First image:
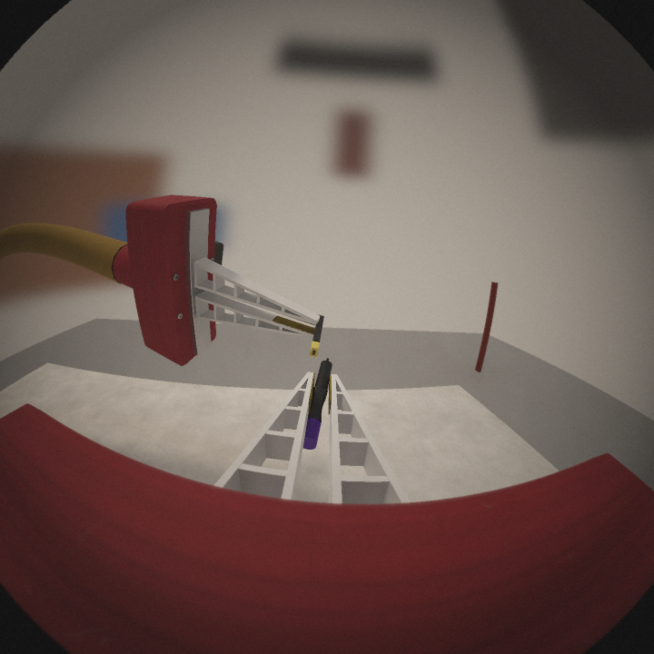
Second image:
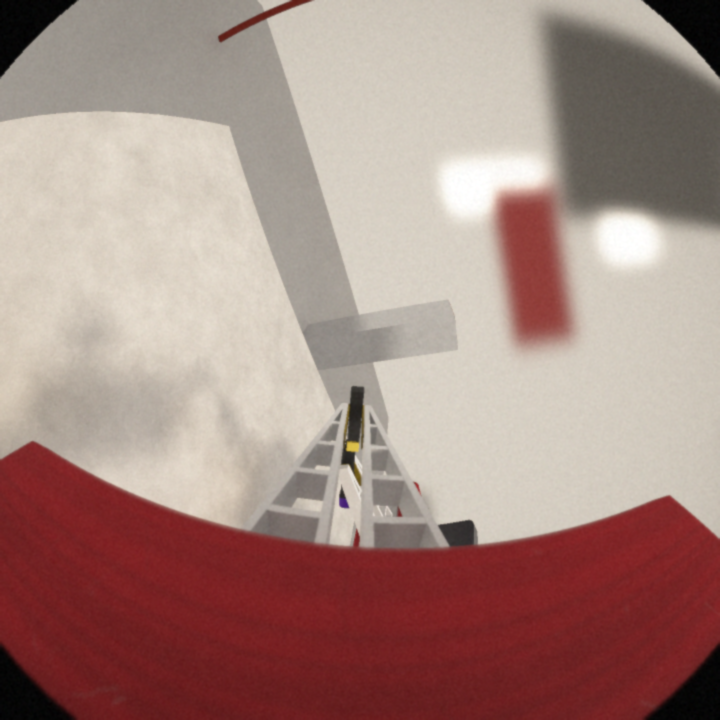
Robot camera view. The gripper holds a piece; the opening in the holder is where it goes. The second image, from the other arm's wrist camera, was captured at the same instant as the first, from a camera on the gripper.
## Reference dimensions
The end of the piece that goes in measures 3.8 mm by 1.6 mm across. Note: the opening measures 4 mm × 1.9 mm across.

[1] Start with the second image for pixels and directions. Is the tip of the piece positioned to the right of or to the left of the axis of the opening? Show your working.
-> Tip at (348, 440), opening at (352, 449)
Gap along the axis ≈ 1.2 mm
Pushed straight in, it lands at (349, 438)
Its miss has a component of 4.5 px to the left
Scale that way ≈ 1.71 px/mm
Offset = 4.5 / 1.71 = 2.6 mm
Final answer: left
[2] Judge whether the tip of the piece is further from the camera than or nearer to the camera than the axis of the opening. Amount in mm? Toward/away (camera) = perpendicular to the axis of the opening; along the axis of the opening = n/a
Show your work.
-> The second image: tip at (348, 440), opening at (352, 449)
The first image: tip at (327, 360), opening at (313, 352)
Let g be the gap along the axis, d the offset away from the second image's camera, and s the offset to the right in the second image
s ≈ -2.6 mm
In the second image it looks -5.3 mm out along the axis: 0.73 g - 0.68 d - 0.01 s = -5.3
In the first image it looks 9.0 mm across the axis (right is positive): 1.0 d + 0.02 s = 9.0
Solving: g = 1.1 mm, d = 9.1 mm
Final answer: further, 9.1 mm
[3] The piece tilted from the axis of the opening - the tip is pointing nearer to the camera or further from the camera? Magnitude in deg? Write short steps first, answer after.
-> Tip at (348, 440)
50 mm back along its center line: (346, 495)
If it were straight, that would be at (345, 491)
The difference has a component of 3.6 px nearer to the camera
At about 1.08 px/mm, that's 3.6 / 1.08 = 3.3 mm
Its tail end leans asin(3.3 / 50) = 4° that way, so its tip points further from the camera
Final answer: further, 4 degrees
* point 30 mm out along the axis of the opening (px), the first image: (306, 388)
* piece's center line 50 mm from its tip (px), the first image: (312, 425)
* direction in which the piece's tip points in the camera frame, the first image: [0.14, -0.49, 0.86]
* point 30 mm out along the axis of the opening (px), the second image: (349, 482)
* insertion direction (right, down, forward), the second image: [0.08, -0.90, -0.42]
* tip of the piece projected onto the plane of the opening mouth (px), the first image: (327, 359)
